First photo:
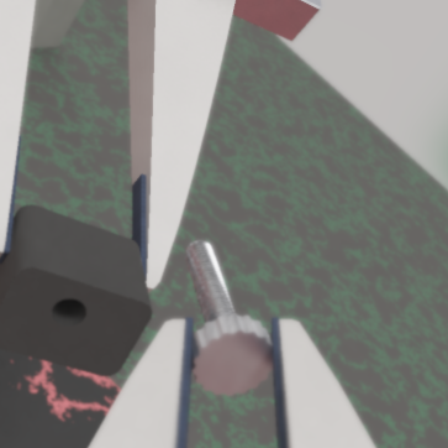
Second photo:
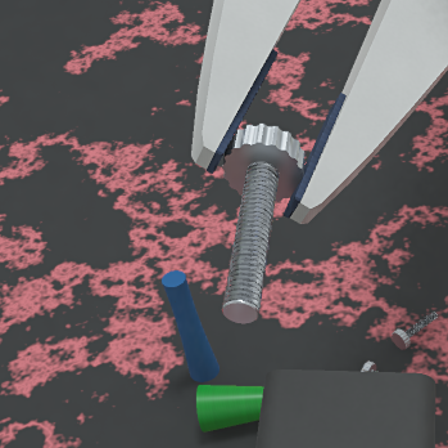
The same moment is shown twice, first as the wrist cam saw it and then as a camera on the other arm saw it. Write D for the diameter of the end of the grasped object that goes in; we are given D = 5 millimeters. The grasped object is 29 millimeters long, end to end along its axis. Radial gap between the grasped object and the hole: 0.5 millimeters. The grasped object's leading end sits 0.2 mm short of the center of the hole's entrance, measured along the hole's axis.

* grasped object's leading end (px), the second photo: (240, 313)
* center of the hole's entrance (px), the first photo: (69, 312)
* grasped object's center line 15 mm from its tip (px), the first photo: (215, 303)
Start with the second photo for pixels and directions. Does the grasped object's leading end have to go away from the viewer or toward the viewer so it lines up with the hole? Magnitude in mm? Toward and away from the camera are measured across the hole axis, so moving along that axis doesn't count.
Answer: away, 17 mm
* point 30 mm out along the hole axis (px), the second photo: (369, 243)
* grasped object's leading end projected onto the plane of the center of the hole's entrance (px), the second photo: (240, 314)
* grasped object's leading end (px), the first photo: (198, 252)
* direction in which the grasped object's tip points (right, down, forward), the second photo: [-0.06, 0.85, -0.53]
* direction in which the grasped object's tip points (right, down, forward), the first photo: [-0.21, -0.56, 0.80]
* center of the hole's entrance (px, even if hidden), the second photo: (360, 395)
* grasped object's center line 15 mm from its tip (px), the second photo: (254, 227)
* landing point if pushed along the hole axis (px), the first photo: (198, 251)
